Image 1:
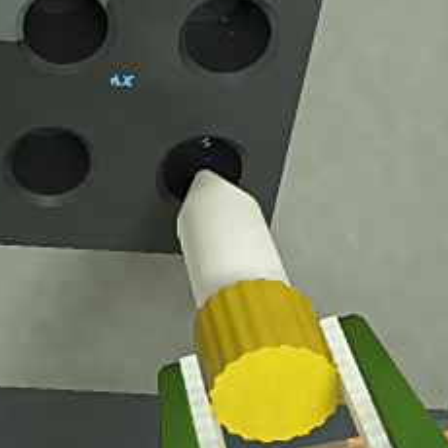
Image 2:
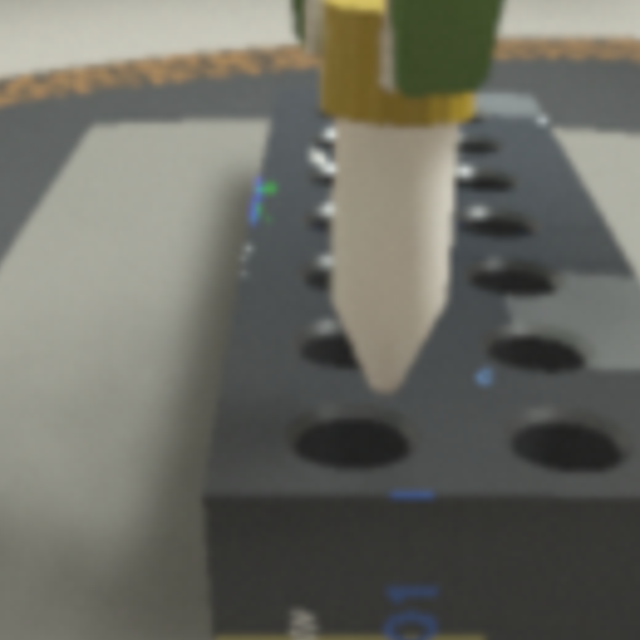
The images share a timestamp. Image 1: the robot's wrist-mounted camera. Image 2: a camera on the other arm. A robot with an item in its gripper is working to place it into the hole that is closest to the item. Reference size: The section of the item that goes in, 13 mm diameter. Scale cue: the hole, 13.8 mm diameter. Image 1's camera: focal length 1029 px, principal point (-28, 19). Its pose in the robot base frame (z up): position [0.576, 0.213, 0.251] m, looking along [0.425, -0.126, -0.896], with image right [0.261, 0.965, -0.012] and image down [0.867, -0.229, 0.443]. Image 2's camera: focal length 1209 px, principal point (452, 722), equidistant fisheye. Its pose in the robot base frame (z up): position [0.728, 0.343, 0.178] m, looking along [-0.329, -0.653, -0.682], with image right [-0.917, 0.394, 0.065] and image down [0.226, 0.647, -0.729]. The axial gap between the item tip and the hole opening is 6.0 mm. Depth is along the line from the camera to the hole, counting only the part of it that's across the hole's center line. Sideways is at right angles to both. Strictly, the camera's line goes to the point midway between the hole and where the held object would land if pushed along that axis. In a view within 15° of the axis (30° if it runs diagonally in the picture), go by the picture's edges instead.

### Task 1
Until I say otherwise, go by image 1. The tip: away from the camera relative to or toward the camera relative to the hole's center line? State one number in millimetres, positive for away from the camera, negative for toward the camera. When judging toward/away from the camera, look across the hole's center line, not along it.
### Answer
-4.0
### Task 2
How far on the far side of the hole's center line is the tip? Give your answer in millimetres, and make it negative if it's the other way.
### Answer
-4.0
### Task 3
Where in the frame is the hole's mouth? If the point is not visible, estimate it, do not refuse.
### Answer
(203, 175)
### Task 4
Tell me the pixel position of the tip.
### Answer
(204, 178)
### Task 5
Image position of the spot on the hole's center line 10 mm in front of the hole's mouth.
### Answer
(215, 211)
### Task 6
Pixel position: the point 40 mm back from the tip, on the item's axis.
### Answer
(263, 358)
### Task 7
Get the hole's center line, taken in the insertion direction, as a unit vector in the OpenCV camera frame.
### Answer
[0.01, -0.44, 0.90]
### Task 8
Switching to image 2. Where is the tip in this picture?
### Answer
(384, 385)
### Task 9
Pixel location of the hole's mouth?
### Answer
(353, 435)
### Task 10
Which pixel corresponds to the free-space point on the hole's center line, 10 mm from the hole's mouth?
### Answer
(355, 361)
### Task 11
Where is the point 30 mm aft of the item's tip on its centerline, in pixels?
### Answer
(395, 143)
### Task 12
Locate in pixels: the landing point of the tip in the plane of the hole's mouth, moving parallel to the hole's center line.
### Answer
(383, 429)
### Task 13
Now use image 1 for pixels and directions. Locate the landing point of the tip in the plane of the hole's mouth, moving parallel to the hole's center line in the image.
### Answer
(198, 157)
